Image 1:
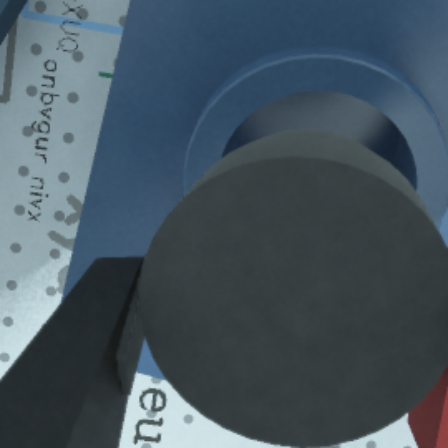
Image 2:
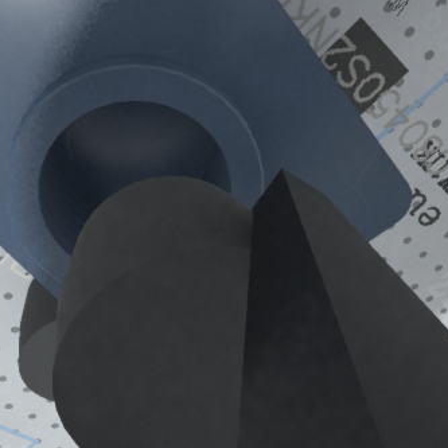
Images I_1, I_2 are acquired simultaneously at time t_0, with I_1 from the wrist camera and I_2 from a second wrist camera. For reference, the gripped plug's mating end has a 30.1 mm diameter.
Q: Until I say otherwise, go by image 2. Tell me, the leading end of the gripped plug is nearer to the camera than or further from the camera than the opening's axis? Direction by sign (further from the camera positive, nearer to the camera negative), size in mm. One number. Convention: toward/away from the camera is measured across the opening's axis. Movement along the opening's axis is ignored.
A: 1.0

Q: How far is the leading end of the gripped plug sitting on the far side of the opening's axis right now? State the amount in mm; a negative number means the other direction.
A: 1.0

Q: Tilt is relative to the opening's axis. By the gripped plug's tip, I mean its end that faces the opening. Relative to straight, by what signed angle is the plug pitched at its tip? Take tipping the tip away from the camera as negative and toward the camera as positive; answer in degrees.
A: +2°

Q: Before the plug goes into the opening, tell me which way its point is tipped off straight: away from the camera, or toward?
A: Toward
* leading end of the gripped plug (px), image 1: [307, 223]
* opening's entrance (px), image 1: [316, 187]
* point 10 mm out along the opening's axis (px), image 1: [317, 215]
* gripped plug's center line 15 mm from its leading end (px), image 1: [301, 271]
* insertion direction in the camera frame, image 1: [0.05, -0.43, 0.90]
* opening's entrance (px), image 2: [135, 195]
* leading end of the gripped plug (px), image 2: [166, 260]
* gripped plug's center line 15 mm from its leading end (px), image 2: [185, 324]
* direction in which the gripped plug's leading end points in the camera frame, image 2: [-0.15, -0.51, 0.85]
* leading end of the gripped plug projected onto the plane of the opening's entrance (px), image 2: [159, 199]
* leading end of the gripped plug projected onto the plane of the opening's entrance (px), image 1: [307, 165]

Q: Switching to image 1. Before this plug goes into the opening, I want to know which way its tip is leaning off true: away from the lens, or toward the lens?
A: Away from the lens

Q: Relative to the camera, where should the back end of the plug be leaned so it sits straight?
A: Away from the camera
